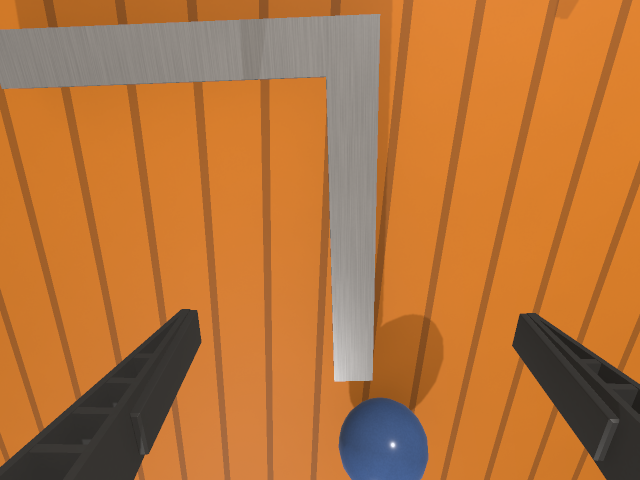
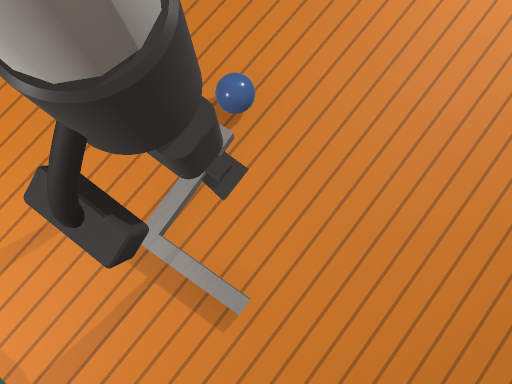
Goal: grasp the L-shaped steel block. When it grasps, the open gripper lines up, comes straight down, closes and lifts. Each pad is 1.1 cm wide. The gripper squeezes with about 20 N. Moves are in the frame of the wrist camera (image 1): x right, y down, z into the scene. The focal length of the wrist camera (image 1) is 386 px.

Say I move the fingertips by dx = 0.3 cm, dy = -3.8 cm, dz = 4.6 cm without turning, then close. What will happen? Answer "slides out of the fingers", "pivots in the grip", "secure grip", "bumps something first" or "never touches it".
secure grip
